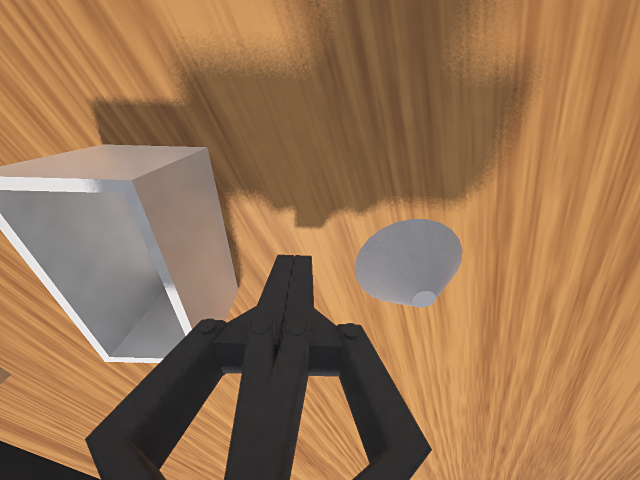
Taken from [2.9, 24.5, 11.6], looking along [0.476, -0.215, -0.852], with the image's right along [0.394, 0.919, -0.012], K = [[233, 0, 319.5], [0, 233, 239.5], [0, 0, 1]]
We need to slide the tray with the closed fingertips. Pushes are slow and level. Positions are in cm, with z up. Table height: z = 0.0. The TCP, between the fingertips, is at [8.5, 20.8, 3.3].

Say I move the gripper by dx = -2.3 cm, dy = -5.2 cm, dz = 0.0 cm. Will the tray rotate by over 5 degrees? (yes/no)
no
